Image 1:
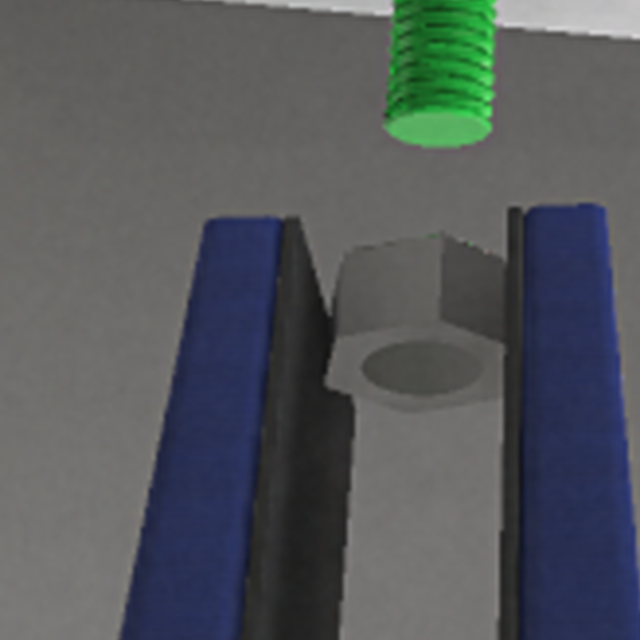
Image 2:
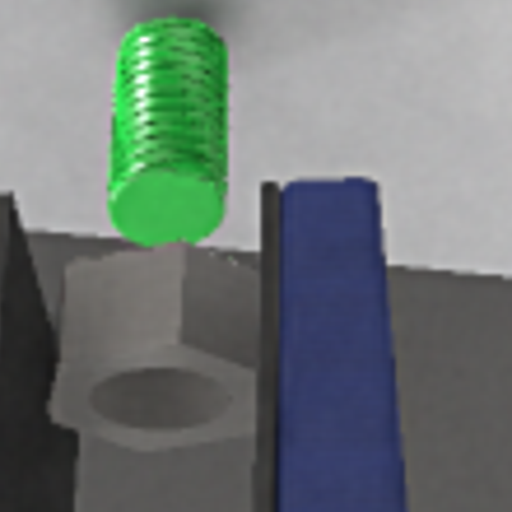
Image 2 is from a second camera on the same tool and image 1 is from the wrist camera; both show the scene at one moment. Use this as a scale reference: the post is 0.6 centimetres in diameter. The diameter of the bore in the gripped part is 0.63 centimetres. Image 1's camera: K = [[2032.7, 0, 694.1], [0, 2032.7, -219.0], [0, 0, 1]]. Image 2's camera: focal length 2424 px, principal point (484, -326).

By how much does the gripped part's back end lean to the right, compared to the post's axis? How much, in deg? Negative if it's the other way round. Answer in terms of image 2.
-1
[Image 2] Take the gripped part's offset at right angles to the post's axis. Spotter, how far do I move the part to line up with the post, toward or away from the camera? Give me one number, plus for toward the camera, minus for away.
-2.8 mm
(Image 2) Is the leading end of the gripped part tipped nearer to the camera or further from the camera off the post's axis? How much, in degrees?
Nearer, 13 deg
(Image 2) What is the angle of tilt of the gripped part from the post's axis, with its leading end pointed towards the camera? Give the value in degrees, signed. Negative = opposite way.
13
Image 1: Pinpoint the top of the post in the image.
(437, 130)
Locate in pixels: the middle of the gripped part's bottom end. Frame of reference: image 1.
(427, 279)
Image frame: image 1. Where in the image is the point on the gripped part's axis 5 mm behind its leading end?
(422, 367)
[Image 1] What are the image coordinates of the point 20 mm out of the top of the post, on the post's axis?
(415, 515)
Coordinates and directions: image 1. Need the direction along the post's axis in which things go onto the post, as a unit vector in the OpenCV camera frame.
[-0.01, -0.87, 0.49]
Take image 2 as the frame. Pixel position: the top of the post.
(166, 211)
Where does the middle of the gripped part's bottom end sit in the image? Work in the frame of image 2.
(166, 294)
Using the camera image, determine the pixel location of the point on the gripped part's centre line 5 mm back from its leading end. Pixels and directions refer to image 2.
(160, 397)
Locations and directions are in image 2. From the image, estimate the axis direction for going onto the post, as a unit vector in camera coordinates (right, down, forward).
[-0.08, -0.59, 0.81]
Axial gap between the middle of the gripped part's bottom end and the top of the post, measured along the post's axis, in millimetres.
7.5 mm
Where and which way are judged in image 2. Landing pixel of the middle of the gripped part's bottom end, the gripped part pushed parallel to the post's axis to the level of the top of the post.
(170, 172)
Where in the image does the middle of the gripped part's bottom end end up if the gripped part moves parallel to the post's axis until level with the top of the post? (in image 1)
(435, 146)
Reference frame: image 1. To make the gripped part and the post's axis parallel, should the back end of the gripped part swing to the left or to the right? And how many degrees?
0 deg
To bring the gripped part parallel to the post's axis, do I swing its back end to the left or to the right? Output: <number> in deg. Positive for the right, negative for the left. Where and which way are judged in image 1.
0
